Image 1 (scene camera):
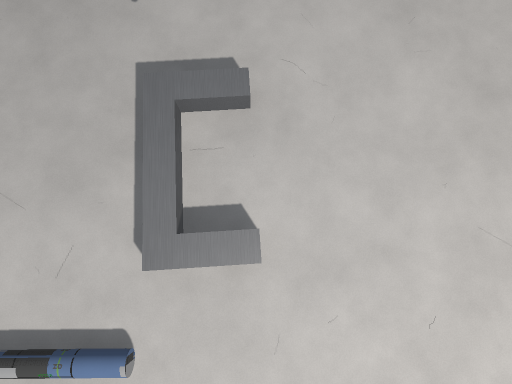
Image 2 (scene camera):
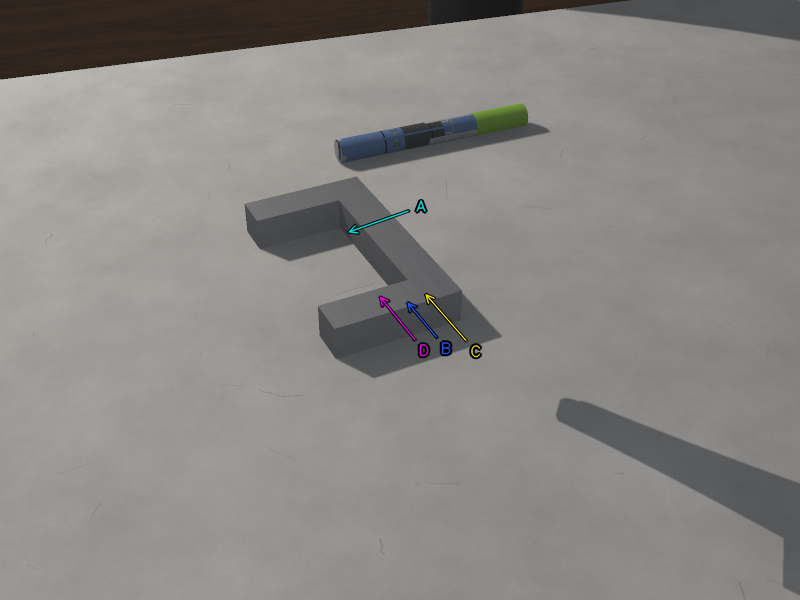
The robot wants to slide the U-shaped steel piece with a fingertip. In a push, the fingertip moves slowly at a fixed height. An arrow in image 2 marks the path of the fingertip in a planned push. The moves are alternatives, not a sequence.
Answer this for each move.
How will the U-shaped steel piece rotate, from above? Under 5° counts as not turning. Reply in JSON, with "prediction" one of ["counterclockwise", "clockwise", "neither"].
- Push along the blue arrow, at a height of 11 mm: {"prediction": "neither"}
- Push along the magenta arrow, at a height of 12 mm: {"prediction": "neither"}
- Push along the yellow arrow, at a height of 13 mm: {"prediction": "neither"}
